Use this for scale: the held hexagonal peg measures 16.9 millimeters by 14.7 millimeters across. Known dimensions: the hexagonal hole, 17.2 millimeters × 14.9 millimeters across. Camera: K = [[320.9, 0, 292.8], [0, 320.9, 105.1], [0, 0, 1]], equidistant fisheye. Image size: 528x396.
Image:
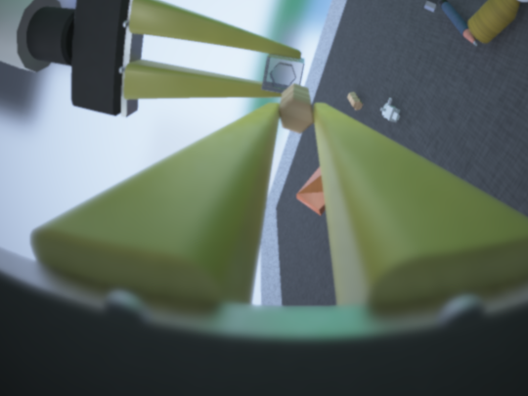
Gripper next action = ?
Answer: Twist the held hexagonal peg 8° counterclockwise, as seen from its rear end. Move the held hexagonal peg 9.5 mm left and 6.7 mm toward the top of the picture. Then slide it straight in.

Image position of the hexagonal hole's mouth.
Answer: [282, 76]

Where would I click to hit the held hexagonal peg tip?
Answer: [296, 97]

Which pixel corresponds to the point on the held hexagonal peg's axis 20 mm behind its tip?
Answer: [296, 106]

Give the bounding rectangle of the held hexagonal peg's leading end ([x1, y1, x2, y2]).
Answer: [284, 84, 309, 109]

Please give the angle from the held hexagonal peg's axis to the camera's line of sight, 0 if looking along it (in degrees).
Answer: 12

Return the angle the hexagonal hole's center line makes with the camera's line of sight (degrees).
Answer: 10

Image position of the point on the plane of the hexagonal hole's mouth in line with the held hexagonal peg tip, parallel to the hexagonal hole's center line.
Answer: [297, 87]

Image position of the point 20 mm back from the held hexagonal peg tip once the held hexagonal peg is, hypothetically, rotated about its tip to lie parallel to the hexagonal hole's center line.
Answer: [296, 106]
